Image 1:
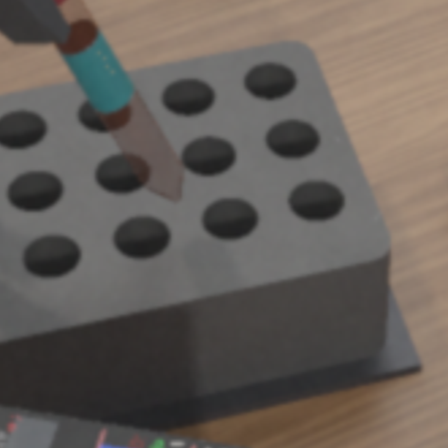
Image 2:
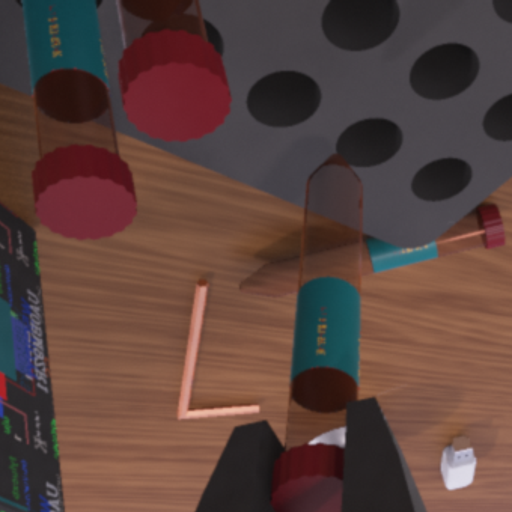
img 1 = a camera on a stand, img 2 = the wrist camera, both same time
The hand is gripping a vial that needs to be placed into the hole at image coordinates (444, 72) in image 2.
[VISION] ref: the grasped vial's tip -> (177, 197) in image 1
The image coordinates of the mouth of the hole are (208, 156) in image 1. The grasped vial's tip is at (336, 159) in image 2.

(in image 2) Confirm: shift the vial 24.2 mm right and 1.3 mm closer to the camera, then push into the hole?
No. Swing the vial's tail end 9.4 deg right and 16.6 deg farther from the camera, pivoting on its tip. Then make that move, and push it straight in.
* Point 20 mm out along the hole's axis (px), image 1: (205, 98)
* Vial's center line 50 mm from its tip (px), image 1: (91, 60)
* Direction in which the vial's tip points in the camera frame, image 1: [0.29, 0.61, 0.74]
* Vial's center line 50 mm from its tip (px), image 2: (326, 352)
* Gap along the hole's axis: 10.6 mm
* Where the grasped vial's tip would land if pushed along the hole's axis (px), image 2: (324, 117)
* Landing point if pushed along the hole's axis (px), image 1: (179, 227)

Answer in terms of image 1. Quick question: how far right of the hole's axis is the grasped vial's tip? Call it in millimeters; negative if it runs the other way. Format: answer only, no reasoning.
-8.1

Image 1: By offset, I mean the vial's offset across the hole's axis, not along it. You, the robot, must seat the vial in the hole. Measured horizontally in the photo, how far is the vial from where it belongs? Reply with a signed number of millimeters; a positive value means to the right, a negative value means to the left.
-8.1 mm

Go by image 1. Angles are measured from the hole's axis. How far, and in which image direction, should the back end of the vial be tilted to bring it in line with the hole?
18.8° to the right

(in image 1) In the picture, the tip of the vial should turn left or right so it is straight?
left
